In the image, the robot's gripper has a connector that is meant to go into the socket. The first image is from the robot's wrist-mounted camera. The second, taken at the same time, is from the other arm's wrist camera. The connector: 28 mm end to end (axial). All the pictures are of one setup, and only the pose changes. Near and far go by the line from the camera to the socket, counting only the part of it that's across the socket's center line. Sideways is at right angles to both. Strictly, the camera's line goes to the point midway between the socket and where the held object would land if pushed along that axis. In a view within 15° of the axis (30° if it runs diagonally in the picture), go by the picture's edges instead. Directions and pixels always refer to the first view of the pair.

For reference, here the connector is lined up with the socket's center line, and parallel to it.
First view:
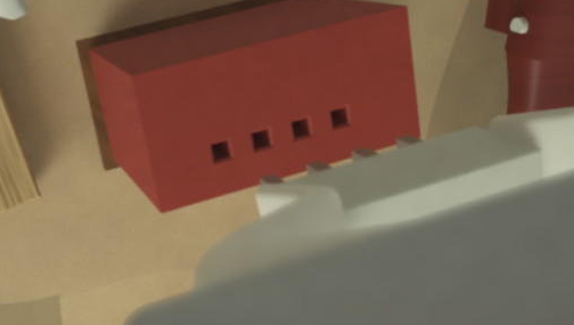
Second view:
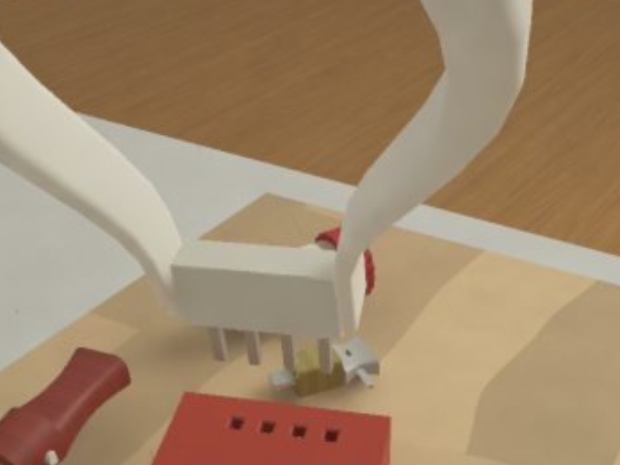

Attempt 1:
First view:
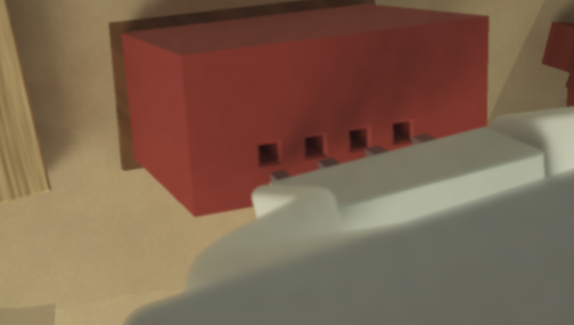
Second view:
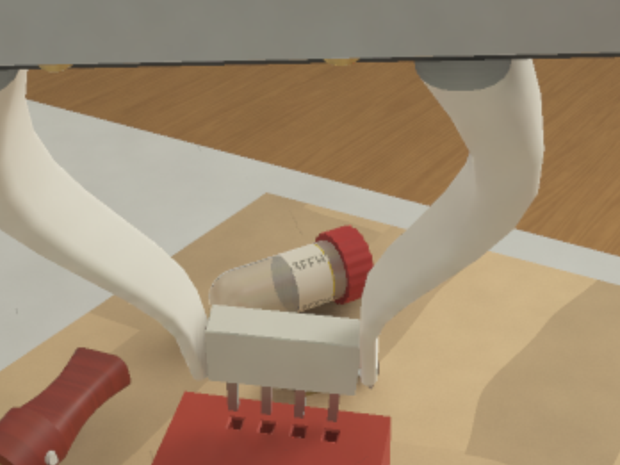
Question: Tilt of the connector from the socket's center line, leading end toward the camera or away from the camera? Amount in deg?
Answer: Away, 5°
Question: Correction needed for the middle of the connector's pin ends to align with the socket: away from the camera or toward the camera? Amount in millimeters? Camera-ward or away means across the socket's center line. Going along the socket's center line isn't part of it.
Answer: Toward, 1 mm
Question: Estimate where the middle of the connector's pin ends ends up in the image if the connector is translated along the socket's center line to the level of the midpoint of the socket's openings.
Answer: (338, 154)

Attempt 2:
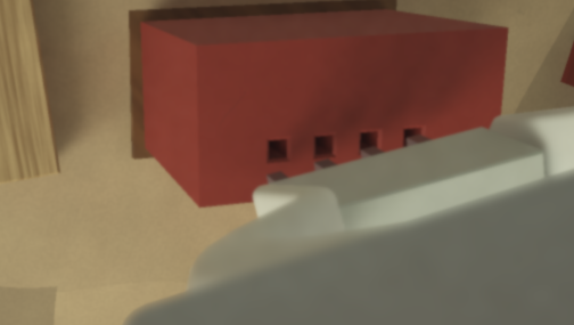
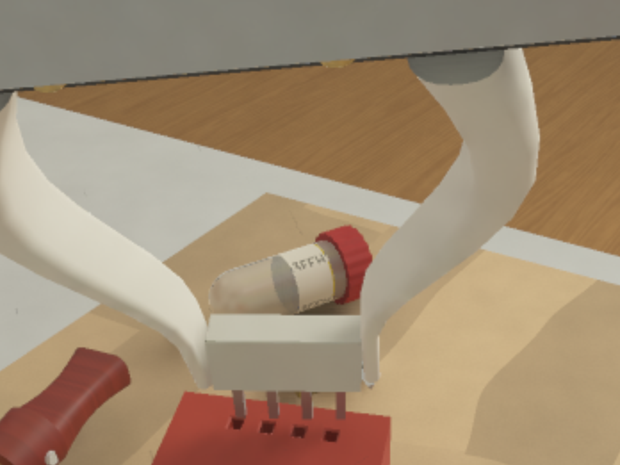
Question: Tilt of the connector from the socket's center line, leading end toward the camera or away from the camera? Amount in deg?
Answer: Away, 2°
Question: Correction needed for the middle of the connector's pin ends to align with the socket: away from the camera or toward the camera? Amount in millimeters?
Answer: Away, 1 mm
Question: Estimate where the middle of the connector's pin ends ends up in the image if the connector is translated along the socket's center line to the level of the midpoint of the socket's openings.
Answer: (336, 156)
